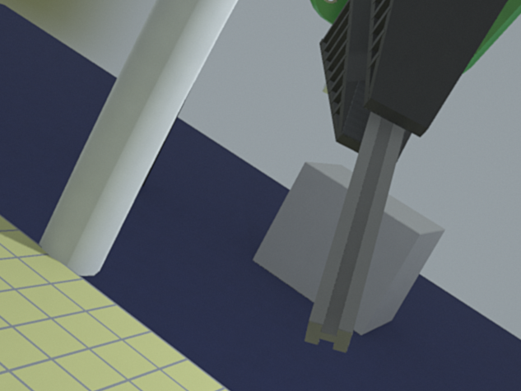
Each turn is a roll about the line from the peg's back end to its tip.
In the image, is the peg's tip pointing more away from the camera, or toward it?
Toward
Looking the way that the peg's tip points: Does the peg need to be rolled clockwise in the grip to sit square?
No
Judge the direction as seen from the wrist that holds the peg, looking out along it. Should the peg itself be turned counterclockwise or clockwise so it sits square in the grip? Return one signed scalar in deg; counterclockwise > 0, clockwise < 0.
18
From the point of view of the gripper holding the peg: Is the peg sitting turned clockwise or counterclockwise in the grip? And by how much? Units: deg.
18° clockwise
